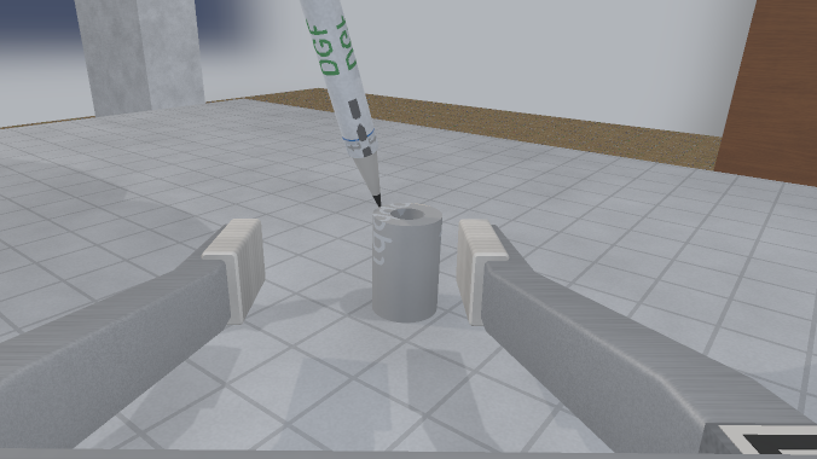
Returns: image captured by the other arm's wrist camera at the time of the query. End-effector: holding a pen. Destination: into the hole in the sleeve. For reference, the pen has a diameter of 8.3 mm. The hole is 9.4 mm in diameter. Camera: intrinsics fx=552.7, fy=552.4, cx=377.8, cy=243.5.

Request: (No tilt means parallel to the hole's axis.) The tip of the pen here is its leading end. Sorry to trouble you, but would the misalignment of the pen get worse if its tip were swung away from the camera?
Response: Yes
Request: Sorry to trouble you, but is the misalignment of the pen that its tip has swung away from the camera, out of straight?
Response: Yes
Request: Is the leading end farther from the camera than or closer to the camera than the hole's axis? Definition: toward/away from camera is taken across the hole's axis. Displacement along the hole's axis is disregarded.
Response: Farther
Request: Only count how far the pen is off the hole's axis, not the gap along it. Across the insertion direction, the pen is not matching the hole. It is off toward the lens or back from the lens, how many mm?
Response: Back from the lens, 2.4 mm.
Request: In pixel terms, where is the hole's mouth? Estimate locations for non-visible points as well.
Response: (407, 213)
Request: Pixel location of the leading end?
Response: (379, 206)
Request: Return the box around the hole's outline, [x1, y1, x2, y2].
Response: [390, 208, 424, 219]
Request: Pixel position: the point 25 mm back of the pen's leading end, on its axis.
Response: (357, 129)
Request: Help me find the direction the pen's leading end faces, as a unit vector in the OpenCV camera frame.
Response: [0.23, 0.72, 0.65]
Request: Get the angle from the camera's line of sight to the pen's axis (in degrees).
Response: 53
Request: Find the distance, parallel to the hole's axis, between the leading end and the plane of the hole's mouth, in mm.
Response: 1.1 mm
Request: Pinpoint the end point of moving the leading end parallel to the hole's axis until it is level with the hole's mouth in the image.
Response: (379, 210)
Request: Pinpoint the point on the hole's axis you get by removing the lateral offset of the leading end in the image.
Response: (407, 209)
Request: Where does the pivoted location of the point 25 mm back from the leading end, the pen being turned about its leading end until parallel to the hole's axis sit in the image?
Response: (381, 116)
